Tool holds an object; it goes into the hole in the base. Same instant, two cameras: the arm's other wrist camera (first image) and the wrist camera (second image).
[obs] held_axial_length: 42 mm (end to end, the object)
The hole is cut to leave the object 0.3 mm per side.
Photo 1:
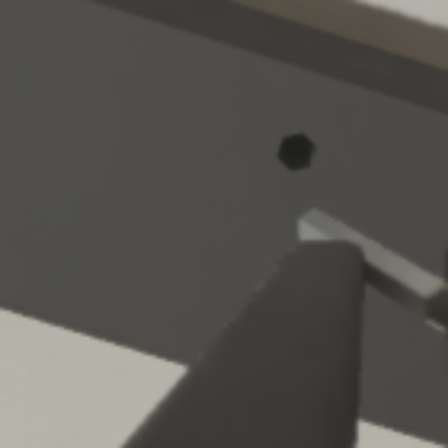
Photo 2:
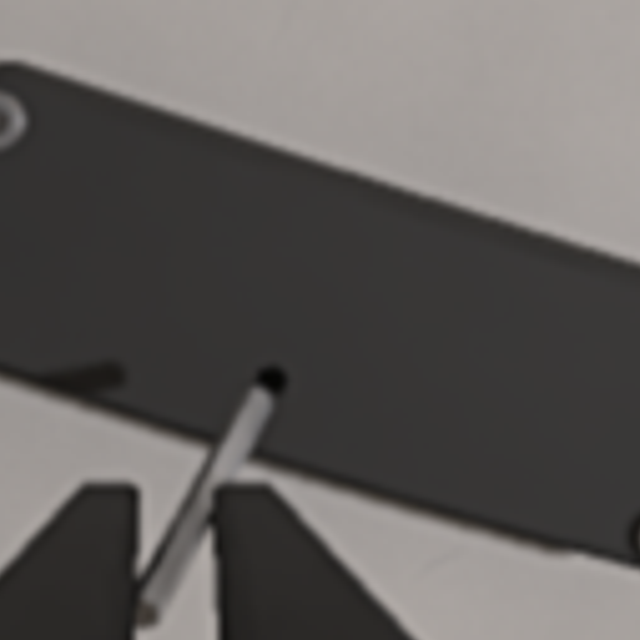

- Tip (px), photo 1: (314, 227)
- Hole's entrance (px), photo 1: (297, 152)
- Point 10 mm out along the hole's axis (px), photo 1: (296, 184)
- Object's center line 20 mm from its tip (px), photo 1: (369, 260)
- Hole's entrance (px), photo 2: (271, 381)
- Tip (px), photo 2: (255, 400)
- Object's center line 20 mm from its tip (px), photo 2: (207, 493)
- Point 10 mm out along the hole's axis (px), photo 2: (271, 405)
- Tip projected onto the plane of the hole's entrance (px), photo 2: (256, 363)
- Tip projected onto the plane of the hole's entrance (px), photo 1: (314, 172)
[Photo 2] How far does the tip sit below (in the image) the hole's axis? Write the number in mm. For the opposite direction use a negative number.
-2.0
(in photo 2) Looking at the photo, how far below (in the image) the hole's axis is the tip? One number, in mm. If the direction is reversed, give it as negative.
-2.0
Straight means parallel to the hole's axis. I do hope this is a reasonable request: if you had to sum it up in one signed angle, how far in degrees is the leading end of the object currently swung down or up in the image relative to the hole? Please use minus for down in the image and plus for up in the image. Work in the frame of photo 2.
+10.5°
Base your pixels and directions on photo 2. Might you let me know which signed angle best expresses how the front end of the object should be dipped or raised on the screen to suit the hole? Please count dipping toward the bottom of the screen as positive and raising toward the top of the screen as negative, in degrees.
+10.5°
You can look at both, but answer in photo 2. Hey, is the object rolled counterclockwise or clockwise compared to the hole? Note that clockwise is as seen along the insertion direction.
Counterclockwise
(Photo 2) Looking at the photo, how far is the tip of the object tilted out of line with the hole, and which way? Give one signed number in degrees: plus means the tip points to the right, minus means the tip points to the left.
12.3°
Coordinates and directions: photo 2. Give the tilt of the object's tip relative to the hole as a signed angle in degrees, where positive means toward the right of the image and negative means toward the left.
+12.3°
